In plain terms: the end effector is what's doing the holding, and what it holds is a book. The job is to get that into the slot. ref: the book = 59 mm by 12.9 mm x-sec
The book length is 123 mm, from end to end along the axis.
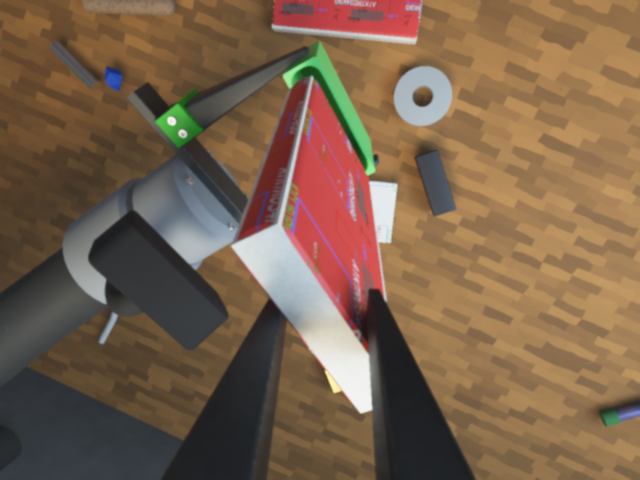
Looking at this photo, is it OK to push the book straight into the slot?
Yes. It's lined up and straight, so push it straight in.

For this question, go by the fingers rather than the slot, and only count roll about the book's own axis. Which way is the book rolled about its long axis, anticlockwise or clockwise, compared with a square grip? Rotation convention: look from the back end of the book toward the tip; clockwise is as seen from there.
Anticlockwise
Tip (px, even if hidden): (332,138)
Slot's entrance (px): (331,126)
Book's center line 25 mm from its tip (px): (331,159)
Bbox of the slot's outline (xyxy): [293, 67, 366, 177]
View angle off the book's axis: 19.8 degrees
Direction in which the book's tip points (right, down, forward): [0.04, -0.54, 0.84]
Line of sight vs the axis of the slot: 18.3 degrees
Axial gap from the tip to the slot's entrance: 18.3 mm
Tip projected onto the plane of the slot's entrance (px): (332,125)
